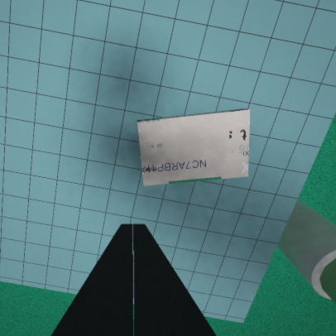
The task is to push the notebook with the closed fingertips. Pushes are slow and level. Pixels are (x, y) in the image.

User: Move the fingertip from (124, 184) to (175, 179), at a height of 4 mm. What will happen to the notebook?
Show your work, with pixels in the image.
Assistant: In the image, it goes mostly right.
The center of mass is at (192, 148).
The push's line passes below the center of mass.
Pushing right, below the center of mass, turns it counterclockwise.
Answer: It slides, and turns counterclockwise by about 20° (seen from above).
